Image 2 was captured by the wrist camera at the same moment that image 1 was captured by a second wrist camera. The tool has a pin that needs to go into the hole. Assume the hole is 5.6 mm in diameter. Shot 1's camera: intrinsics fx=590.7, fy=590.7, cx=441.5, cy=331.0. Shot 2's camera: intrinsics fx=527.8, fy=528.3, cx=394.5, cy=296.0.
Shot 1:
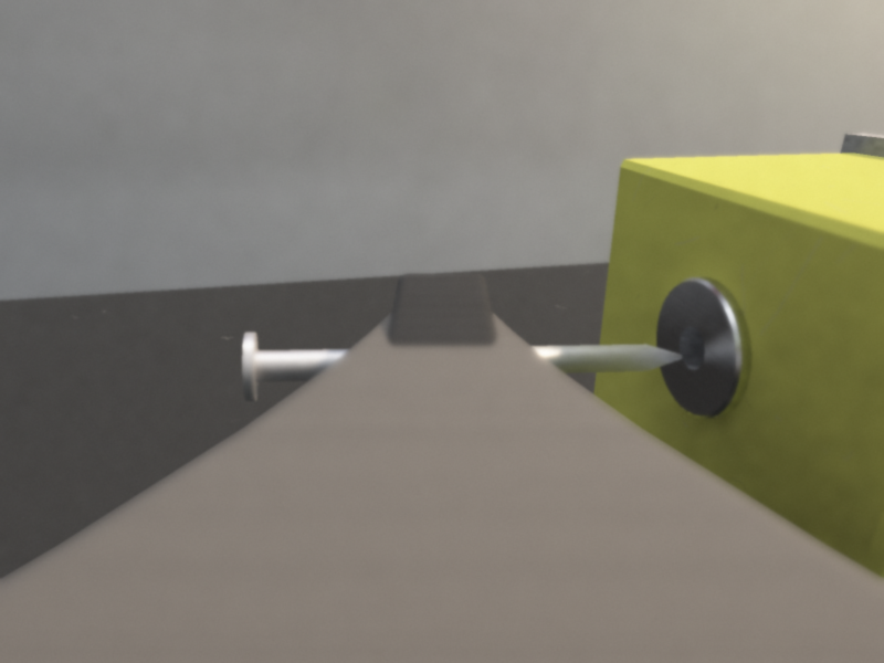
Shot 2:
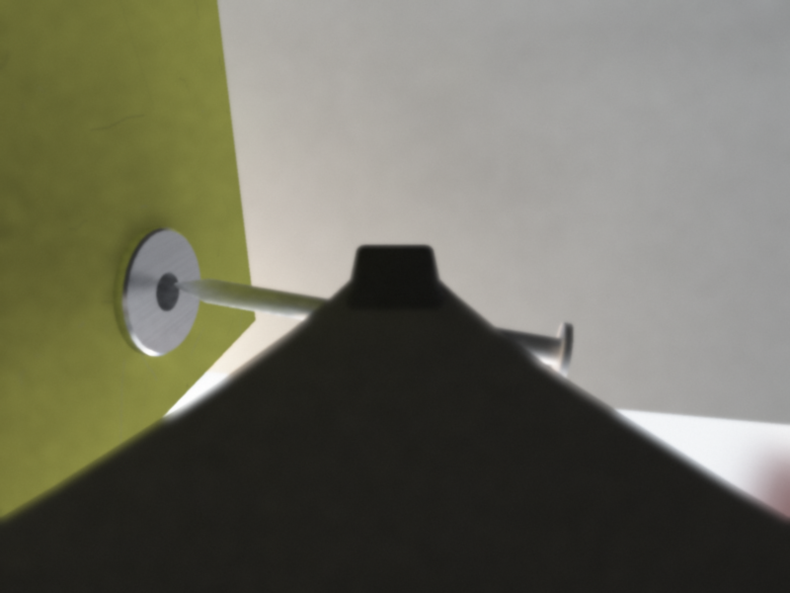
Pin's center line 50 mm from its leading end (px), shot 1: [282, 365]
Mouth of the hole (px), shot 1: [691, 348]
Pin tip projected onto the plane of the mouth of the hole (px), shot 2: [167, 284]
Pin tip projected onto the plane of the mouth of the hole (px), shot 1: [689, 356]
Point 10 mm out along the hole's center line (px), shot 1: [619, 354]
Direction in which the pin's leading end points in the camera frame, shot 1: [0.97, -0.01, 0.23]
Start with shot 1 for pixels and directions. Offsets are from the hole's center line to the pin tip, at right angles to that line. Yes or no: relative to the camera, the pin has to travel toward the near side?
Yes
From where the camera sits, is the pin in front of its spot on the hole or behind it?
behind
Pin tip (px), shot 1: [680, 356]
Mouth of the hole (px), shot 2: [168, 291]
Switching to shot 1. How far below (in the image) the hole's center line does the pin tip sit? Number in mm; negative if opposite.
1.0
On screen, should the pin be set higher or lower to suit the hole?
higher
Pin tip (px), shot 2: [175, 284]
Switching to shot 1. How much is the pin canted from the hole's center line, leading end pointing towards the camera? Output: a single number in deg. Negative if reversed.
-4
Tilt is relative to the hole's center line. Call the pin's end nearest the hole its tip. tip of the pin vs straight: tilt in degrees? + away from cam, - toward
+4°
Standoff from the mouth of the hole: 1.3 mm
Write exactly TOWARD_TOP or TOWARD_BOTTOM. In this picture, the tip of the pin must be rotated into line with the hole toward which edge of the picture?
TOWARD_TOP
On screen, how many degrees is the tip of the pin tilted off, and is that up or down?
3°, down
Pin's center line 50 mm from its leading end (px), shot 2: [535, 347]
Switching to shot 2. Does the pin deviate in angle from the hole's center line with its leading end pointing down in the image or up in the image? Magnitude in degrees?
Up, 5 degrees
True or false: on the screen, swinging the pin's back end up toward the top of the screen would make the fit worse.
False
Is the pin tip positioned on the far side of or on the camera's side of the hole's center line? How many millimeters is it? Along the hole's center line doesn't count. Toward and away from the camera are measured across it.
Camera's side, 0.4 mm
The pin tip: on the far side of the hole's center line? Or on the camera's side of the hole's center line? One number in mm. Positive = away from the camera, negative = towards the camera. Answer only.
-0.4
